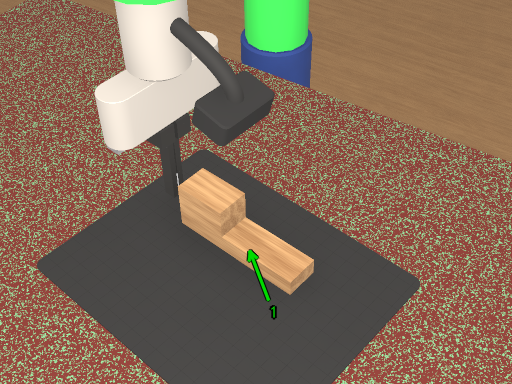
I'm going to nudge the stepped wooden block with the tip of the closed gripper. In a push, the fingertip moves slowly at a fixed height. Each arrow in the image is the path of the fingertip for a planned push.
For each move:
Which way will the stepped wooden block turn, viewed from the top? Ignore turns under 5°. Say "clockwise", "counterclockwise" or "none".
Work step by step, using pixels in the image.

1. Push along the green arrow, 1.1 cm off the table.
Center of mass: (231, 224)
Path: (268, 299) to (250, 251)
Looking along the push, its line passes 0.9 cm right of the center of mass.
Pushing on the right turns it counterclockwise.
Answer: counterclockwise
